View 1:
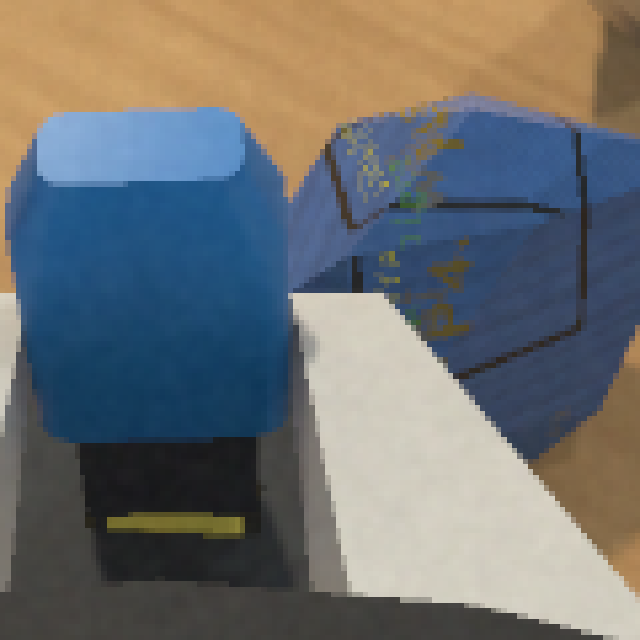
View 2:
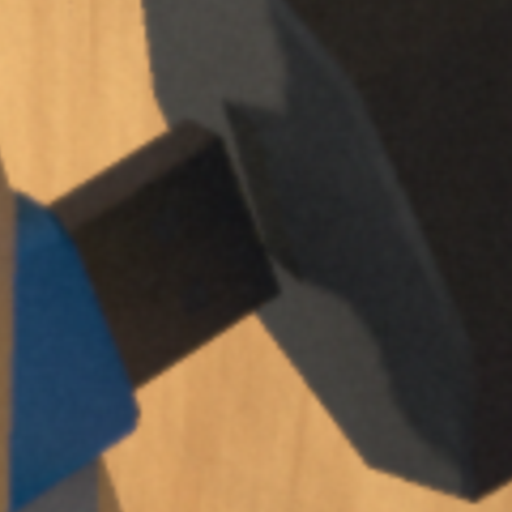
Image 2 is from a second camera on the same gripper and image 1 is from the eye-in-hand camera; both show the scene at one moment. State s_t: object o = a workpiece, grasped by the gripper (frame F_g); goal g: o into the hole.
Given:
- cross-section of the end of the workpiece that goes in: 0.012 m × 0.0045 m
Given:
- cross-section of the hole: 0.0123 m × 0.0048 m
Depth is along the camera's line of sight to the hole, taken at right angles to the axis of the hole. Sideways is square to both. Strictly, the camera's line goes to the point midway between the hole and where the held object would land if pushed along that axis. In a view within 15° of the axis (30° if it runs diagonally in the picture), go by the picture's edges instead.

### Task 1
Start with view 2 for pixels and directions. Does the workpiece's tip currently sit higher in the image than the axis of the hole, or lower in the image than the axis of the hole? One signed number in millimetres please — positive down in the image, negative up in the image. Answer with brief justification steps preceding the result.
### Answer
Leading end at x=236, y=204, hole at x=261, y=190
Gap along the axis ≈ 1.9 mm
Pushed straight in, it lands at x=261, y=191
Its miss has a component of 0.1 px down in the image
Scale that way ≈ 16.14 px/mm
Offset = 0.1 / 16.14 = 0.0 mm
So: 0.0

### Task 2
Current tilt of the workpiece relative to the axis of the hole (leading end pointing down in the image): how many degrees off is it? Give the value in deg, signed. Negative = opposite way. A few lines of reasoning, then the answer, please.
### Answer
Leading end at x=236, y=204
10 mm back along its center line: x=106, y=288
If it were straight, that would be at x=97, y=276
The difference has a component of 14.0 px down in the image
At about 16.56 px/mm, that's 14.0 / 16.56 = 0.8 mm
Its rear end leans asin(0.8 / 10) = 5° that way, so its leading end points up in the image
So: -5
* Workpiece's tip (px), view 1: x=173, y=488
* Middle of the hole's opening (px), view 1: x=174, y=505
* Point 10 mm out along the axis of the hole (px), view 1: x=173, y=418
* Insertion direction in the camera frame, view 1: [0.01, 0.70, 0.71]
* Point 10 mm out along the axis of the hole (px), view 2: x=124, y=262
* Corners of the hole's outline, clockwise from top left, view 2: x=219, y=95, x=254, y=122, x=304, y=286, x=269, y=256
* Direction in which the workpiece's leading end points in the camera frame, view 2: [0.81, -0.42, 0.41]
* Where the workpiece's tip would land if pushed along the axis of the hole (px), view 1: x=173, y=503

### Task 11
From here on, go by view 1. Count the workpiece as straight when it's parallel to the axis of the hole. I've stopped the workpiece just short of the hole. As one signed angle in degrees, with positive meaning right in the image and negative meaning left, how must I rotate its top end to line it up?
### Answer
3°

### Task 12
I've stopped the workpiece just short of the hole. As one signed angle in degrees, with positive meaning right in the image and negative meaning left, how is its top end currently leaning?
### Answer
-3°
